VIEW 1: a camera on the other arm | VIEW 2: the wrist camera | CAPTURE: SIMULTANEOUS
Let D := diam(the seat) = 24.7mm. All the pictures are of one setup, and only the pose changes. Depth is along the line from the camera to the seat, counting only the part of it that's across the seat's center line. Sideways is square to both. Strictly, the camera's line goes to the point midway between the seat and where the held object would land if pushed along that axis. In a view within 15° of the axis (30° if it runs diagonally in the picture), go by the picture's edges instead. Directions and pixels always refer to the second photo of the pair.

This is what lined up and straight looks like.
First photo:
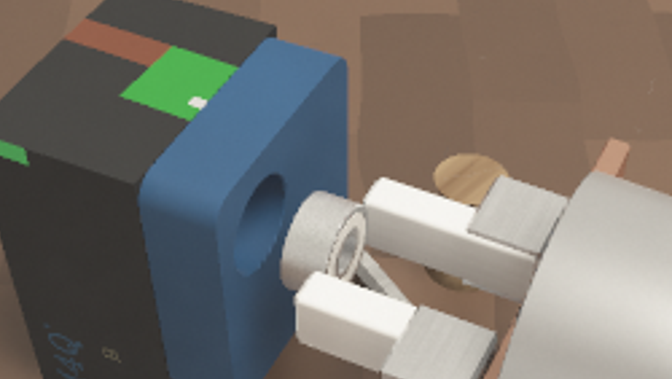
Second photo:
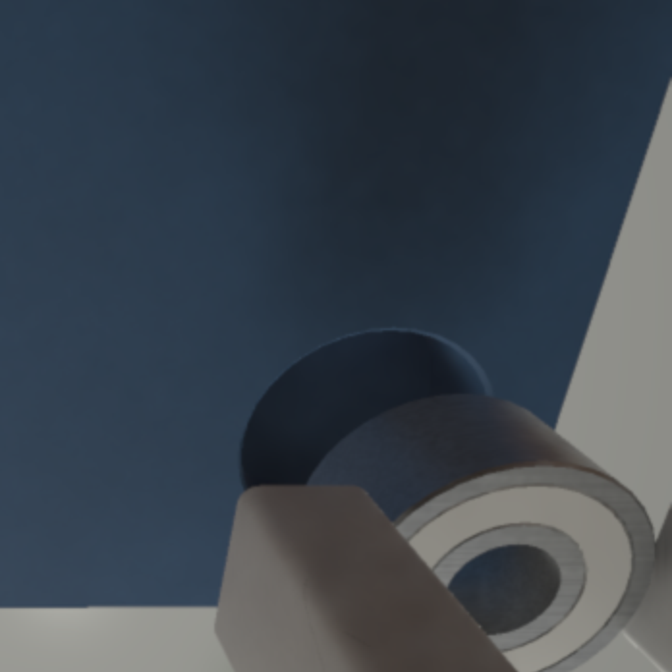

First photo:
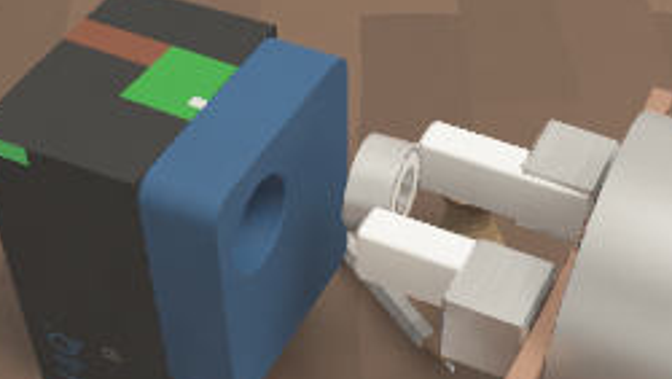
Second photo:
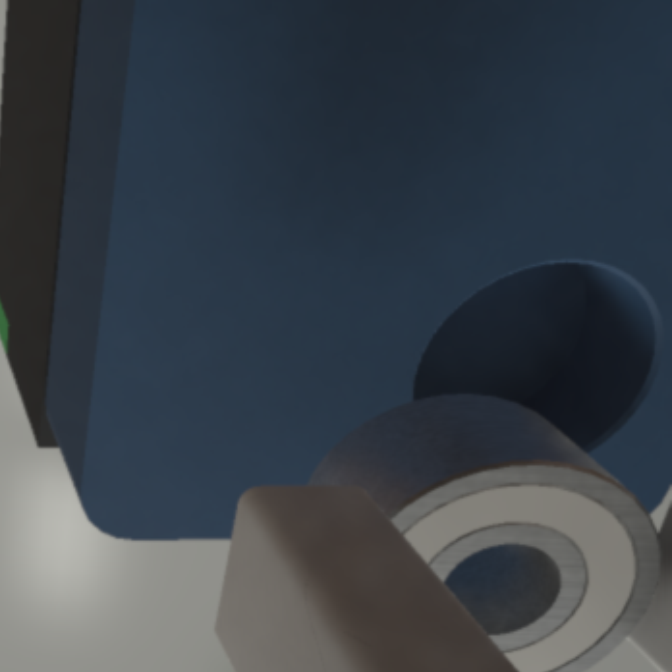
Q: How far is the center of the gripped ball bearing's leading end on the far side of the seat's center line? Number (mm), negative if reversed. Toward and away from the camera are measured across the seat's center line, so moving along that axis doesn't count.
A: -11.7
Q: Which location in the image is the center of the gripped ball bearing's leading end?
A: (435, 512)
